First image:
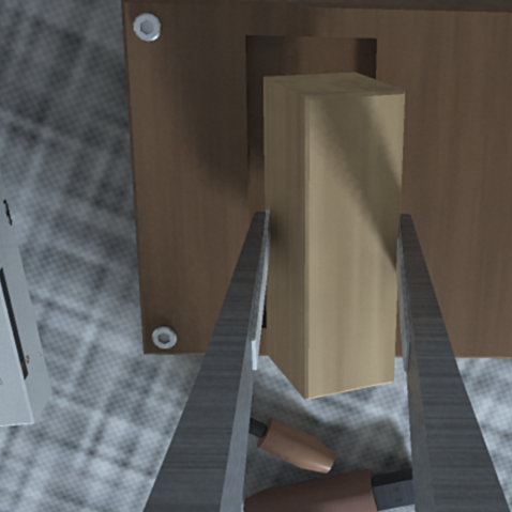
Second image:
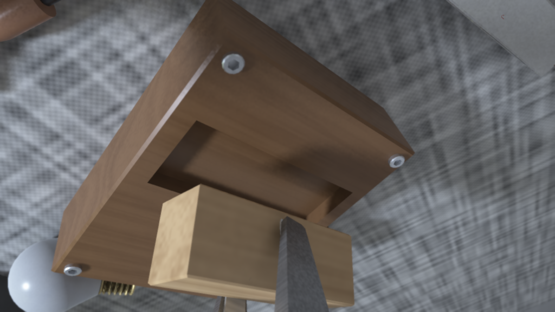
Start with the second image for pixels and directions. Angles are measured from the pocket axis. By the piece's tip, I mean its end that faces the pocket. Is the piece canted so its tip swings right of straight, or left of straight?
Right
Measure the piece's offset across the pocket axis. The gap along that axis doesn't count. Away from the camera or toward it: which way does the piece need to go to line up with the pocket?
away
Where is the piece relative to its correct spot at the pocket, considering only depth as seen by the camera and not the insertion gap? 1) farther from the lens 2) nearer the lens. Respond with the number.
2
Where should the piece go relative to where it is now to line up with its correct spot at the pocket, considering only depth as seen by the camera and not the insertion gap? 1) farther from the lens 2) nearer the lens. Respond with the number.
1
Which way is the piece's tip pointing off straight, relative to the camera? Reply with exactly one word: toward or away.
toward
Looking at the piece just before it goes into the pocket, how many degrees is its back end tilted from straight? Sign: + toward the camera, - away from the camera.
-17°
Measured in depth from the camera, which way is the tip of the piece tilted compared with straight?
Toward the camera
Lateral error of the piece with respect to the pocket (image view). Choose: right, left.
Left
